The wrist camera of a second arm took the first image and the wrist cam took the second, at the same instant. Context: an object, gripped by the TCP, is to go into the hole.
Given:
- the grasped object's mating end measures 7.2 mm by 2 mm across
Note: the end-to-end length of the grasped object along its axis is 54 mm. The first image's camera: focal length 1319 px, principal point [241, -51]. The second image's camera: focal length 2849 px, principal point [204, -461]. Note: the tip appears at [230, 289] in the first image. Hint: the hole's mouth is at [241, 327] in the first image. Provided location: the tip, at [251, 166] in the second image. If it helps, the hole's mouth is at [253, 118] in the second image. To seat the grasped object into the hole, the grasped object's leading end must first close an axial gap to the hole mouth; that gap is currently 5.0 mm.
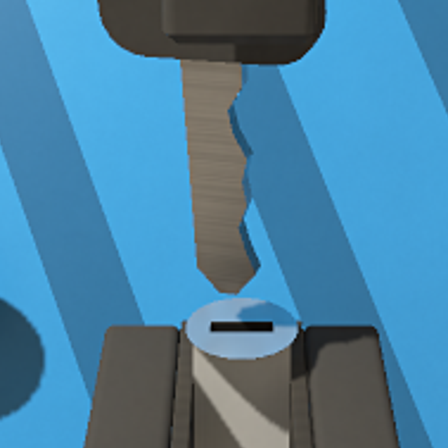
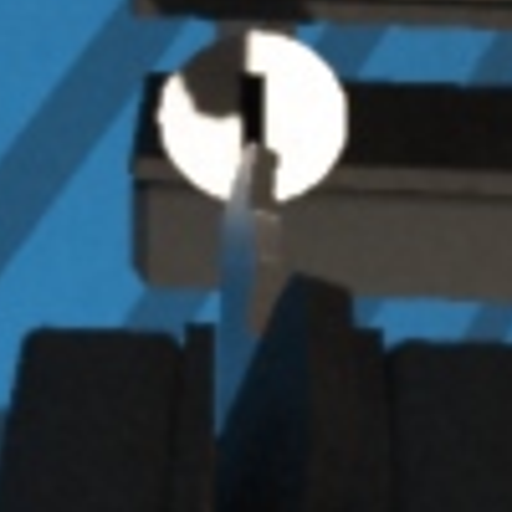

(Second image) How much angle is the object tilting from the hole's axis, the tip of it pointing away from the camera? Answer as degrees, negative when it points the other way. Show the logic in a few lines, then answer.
If it were straight, the object would be seen about 27° from end-on
It's seen about 31° from end-on
Its back end leans 31 - 27 = 4° away from the camera, so its tip points toward the camera
Final answer: -4

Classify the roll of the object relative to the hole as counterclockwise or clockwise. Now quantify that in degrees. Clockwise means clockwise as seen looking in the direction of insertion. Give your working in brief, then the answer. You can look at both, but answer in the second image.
Across its tip, its midline runs from [237, 162] to [264, 170]
Matched to the hole, that would run from [236, 166] to [265, 166]
So it's rolled about 19° clockwise
Final answer: clockwise, 19°

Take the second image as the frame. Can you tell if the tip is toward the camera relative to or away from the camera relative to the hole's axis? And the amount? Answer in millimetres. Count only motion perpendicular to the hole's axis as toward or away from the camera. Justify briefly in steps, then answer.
The second image: tip at [251, 166], hole at [253, 118]
The first image: tip at [230, 289], hole at [241, 327]
Let g be the gap along the axis, d the offset away from the second image's camera, and s the offset to the right in the second image
s ≈ 0.0 mm
In the second image it looks 3.4 mm out along the axis: 0.44 g + 0.9 d = 3.4
In the first image it looks 4.3 mm out along the axis: 0.85 g + 0.01 d - 0.52 s = 4.3
Solving: g = 5.0 mm, d = 1.3 mm
Final answer: away, 1.3 mm

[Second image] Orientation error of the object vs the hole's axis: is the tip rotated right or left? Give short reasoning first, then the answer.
Tip at [251, 166]
30 mm back along its center line: [254, 424]
If it were straight, that would be at [239, 397]
The difference has a component of 16.5 px right
At about 16.51 px/mm, that's 16.5 / 16.51 = 1.0 mm
Its back end leans asin(1.0 / 30) = 2° that way, so its tip points left
Final answer: left
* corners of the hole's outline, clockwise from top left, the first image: [210, 322], [273, 322], [273, 332], [210, 332]
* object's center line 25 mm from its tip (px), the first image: [216, 89]
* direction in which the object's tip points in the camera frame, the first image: [0.06, 0.95, 0.30]
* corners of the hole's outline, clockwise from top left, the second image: [238, 70], [269, 71], [267, 165], [236, 164]
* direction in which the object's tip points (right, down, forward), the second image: [0.01, -0.31, 0.95]
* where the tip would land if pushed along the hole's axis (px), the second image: [252, 134]
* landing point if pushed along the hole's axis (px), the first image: [230, 327]

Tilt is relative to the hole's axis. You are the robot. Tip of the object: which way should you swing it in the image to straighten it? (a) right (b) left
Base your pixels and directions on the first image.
b

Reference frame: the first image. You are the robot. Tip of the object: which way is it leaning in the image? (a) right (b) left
a
